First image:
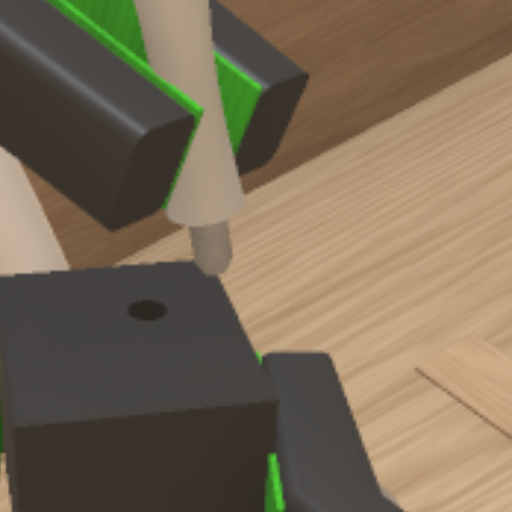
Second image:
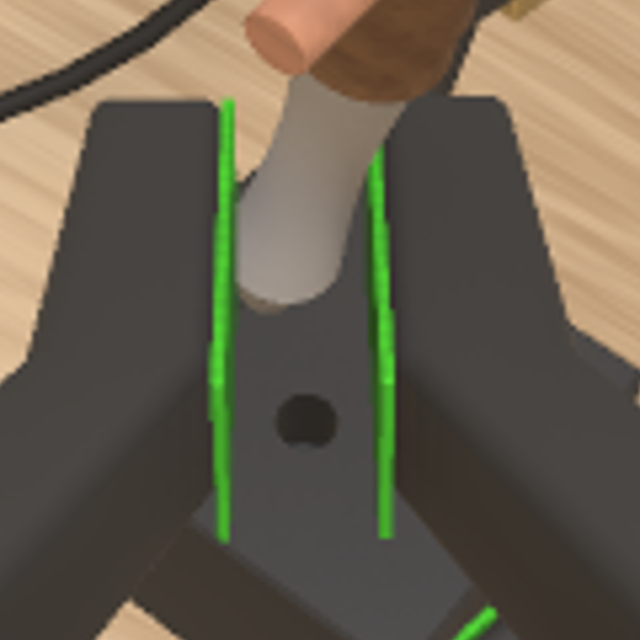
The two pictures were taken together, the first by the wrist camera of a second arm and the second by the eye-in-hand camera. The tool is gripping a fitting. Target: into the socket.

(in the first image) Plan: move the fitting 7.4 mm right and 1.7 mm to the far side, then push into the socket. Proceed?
No. That move goes the wrong way. Tilt the fitting's back end 10.2° right and 2.4° to the far side, pivoting on its tip. Move the fitting 7.4 mm left and 1.7 mm to the far side. Then push it straight in.
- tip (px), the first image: (215, 269)
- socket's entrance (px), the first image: (147, 310)
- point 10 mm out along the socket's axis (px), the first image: (148, 230)
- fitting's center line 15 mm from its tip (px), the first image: (195, 143)
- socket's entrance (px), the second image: (306, 422)
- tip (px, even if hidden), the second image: (263, 294)
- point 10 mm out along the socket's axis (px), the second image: (312, 353)
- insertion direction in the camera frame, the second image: [-0.05, 0.57, 0.82]
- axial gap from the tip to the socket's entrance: 6.4 mm
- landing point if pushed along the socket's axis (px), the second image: (261, 339)
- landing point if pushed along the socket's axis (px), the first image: (213, 319)
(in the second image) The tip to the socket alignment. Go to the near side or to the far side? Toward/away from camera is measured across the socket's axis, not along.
near side
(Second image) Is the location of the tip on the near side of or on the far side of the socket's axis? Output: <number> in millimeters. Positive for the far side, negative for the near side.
6.6
